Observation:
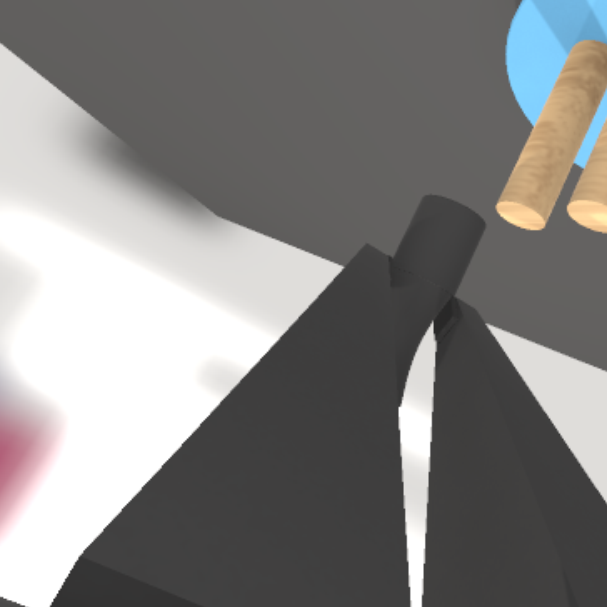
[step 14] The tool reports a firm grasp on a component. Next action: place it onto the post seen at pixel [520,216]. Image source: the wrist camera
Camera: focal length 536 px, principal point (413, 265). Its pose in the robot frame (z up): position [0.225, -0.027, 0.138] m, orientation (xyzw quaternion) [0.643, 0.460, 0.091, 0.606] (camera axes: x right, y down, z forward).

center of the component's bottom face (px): (454, 212)
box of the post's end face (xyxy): [495, 201, 545, 230]
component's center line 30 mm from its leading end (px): (405, 315)
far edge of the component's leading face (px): (451, 221)
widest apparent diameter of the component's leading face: 70 px
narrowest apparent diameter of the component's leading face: 20 px
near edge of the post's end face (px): (526, 206)
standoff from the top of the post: 0.0086 m
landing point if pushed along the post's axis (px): (467, 185)
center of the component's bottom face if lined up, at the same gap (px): (507, 242)
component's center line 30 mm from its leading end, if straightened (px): (403, 312)

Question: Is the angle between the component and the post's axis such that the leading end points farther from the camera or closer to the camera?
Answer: closer

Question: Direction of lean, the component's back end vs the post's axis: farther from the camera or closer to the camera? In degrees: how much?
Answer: farther, 5°

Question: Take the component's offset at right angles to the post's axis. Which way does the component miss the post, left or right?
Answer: left

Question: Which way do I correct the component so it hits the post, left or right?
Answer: right

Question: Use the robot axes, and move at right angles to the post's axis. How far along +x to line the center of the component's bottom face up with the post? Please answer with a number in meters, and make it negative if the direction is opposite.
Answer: 0.0135

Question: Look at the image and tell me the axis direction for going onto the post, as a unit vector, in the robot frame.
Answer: [0.00, 0.00, -1.00]

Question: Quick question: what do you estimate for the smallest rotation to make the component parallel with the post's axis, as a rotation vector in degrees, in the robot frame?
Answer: [-2, -5, 0]

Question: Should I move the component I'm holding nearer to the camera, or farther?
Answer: I should move it farther.

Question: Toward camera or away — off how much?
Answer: 3.7 mm toward the camera.
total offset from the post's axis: 0.0167 m
